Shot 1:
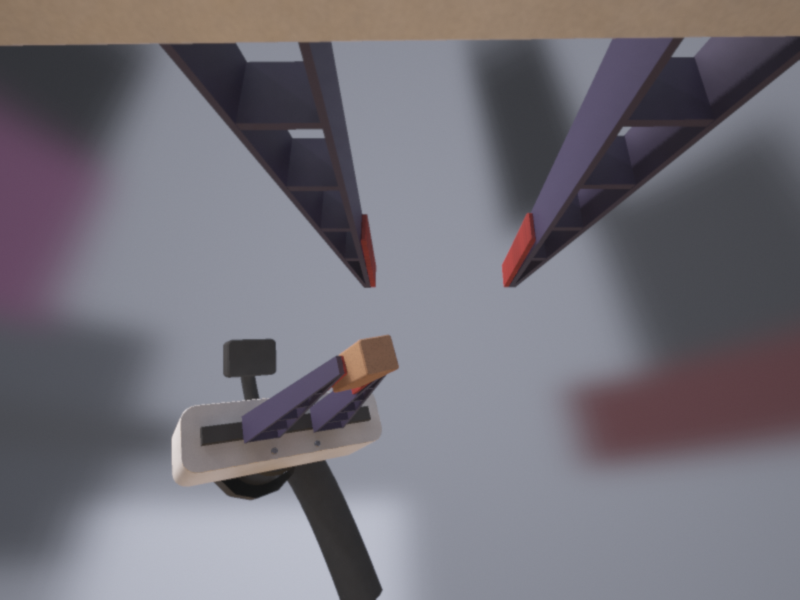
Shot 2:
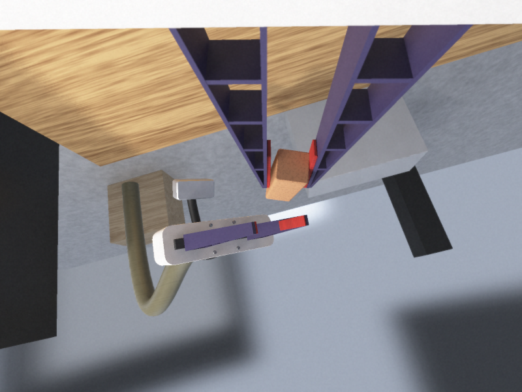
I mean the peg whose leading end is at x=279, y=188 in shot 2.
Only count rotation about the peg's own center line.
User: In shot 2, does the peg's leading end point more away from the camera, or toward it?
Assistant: Away
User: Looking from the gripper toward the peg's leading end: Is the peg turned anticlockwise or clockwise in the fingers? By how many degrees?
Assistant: 6 degrees clockwise
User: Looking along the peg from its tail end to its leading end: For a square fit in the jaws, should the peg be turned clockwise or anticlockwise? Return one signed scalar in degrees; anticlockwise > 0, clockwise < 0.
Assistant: +6
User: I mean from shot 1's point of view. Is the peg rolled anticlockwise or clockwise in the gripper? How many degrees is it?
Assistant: 6 degrees anticlockwise
